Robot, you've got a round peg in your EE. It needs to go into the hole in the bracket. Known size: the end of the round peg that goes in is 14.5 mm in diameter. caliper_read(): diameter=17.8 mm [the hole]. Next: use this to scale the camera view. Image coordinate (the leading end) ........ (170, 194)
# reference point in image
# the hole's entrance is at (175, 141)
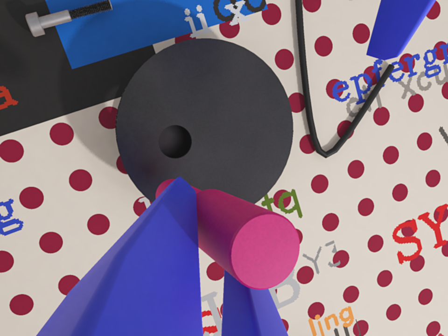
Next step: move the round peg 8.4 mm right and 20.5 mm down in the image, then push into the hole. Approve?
No. That move goes the wrong way. Tilt the round peg's back end 7° left, pivoting on its leading end. Shift the round peg 8.4 mm right and 20.5 mm up in the image. Then push it straight in.
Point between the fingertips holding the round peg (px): (211, 213)
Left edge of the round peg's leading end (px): (159, 195)
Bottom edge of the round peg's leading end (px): (171, 206)
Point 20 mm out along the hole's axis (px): (181, 144)
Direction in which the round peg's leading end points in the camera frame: [-0.36, -0.10, 0.93]
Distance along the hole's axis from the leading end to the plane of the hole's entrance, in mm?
Unclear when looking along the axis: roughly 30 to 54 mm. A look from the side would settle it.
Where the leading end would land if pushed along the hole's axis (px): (160, 180)
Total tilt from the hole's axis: 7°
